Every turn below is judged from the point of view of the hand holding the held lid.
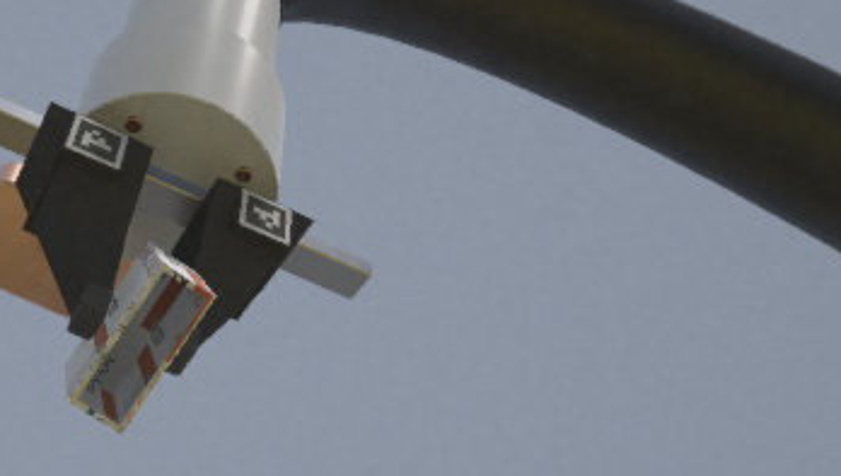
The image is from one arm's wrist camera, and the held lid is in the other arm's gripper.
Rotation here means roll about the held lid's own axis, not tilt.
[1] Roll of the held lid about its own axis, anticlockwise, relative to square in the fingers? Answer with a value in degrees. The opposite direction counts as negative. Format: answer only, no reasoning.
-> 10

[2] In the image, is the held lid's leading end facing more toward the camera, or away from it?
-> toward
